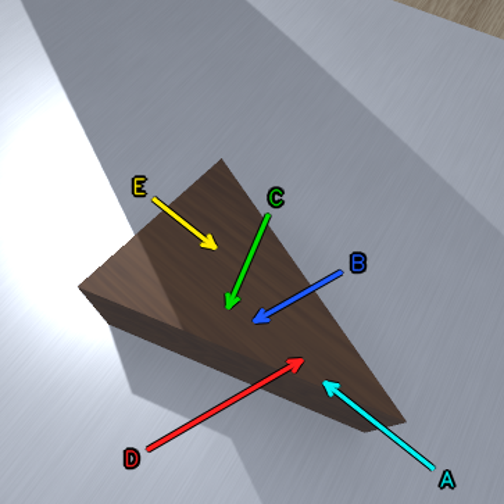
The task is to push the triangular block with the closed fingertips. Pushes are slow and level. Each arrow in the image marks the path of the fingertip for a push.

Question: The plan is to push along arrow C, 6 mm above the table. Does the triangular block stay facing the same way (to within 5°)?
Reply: No.
